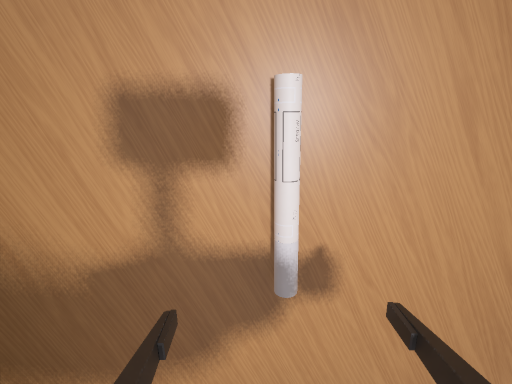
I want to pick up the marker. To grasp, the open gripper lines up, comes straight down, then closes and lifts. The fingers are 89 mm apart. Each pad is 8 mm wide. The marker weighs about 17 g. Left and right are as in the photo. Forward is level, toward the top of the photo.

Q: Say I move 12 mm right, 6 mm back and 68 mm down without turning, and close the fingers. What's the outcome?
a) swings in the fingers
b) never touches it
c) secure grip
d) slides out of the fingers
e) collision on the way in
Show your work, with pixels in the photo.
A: Open fingertips: (222, 251) and (353, 247)
Their height above the table: 7 mm
Way in: clear.
The fingers overlap it by 9 mm from their tips.
Width at the pads: 15 mm
Once gripped, the pads press on it head-on.
Weight: about 17 g
Center of mass: (286, 195), 39 mm horizontally from the middle of where it's gripped
The pads can hold that.
Answer: c

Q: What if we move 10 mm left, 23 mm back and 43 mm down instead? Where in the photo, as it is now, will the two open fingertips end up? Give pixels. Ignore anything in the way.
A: (182, 297) and (330, 292)

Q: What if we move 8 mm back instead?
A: (178, 331) and (383, 323)

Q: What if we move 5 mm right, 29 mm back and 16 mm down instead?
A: (200, 342) and (374, 336)
